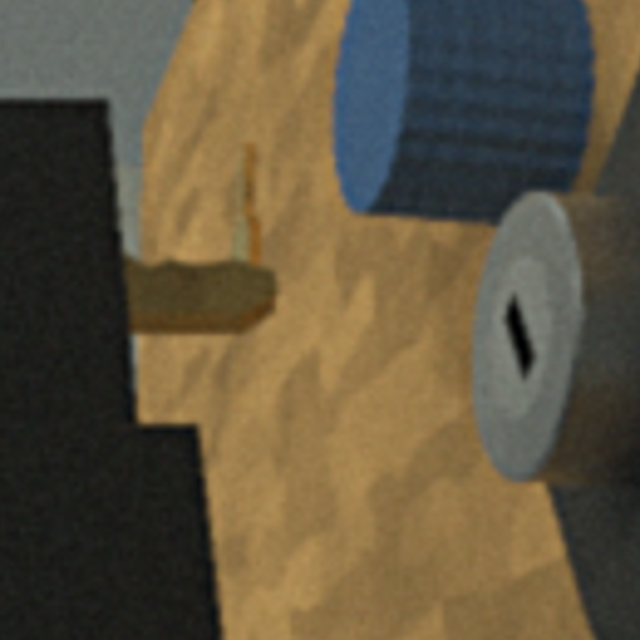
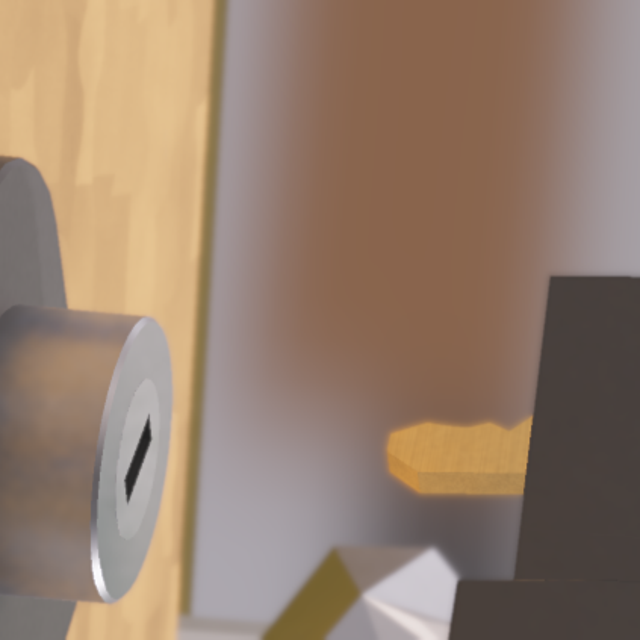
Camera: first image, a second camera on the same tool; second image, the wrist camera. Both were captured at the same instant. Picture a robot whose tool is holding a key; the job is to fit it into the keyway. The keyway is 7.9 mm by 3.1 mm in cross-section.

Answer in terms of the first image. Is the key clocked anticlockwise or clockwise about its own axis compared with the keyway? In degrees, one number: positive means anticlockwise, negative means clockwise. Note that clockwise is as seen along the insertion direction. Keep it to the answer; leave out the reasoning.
-1.8
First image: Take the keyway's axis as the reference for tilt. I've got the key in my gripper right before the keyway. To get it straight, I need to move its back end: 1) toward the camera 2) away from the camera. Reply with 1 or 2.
1
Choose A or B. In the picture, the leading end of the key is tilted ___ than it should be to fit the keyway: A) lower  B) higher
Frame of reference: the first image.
B
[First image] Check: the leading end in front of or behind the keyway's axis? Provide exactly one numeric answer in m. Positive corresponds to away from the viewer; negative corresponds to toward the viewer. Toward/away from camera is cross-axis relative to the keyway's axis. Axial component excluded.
0.003
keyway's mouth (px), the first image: (519, 336)
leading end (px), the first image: (274, 291)
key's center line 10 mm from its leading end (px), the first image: (150, 292)
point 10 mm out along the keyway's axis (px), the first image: (404, 328)
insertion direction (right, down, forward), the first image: [0.99, 0.10, 0.05]
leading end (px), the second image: (389, 452)
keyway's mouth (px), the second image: (137, 458)
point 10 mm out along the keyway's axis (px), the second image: (258, 469)
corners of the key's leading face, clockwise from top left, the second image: (390, 433), (392, 454), (389, 472), (386, 450)
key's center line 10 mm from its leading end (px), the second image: (506, 453)
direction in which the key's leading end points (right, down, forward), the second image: [-1.00, -0.01, 0.00]
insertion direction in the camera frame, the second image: [-0.99, -0.10, -0.06]
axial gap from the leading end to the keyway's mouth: 0.020 m
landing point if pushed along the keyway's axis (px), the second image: (148, 431)
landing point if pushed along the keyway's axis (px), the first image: (511, 309)
